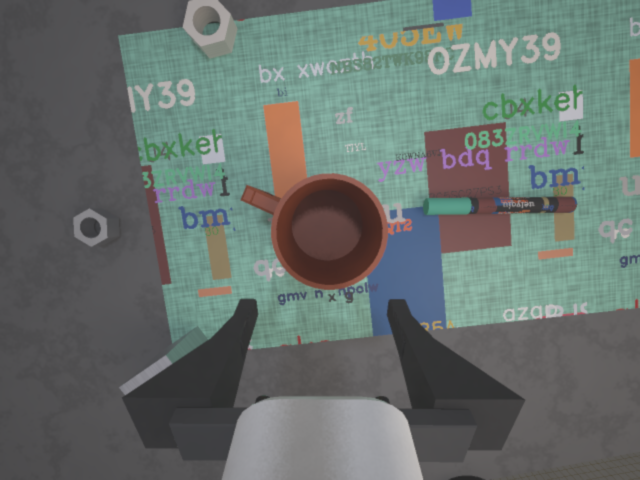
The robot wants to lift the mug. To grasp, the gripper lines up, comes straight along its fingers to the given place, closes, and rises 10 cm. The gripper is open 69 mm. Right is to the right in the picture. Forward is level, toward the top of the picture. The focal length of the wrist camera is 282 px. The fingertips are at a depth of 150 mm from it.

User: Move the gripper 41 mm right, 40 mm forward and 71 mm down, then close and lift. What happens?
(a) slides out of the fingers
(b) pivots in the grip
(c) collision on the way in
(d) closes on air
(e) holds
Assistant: e

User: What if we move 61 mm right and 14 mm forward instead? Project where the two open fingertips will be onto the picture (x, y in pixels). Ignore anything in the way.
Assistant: (372, 282) and (503, 282)

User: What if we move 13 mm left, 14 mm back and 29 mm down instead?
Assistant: (248, 313) and (355, 313)

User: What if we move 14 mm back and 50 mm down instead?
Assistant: (274, 302) and (370, 302)

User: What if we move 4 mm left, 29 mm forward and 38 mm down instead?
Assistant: (264, 244) and (369, 244)
